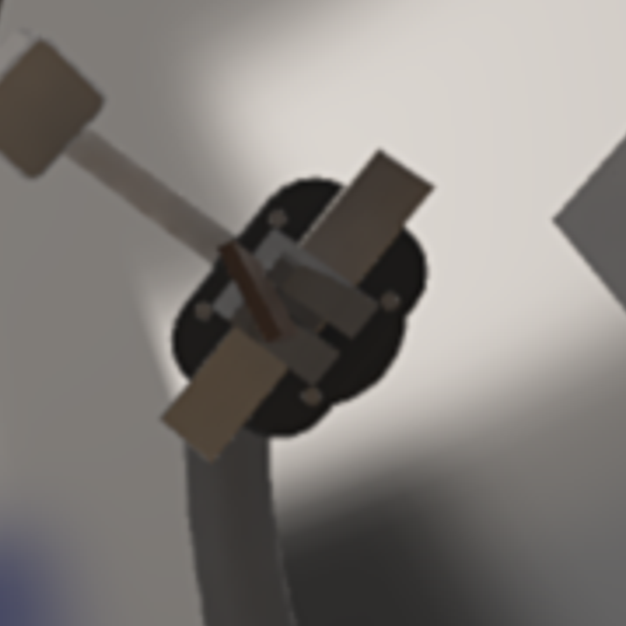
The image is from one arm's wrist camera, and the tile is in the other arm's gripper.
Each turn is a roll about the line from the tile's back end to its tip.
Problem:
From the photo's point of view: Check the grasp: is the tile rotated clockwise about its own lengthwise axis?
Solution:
Yes
